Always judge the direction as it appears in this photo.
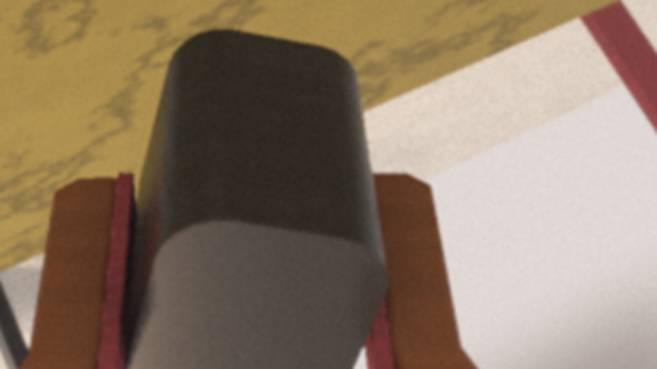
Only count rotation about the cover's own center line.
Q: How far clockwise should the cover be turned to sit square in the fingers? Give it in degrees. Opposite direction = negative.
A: -13.8
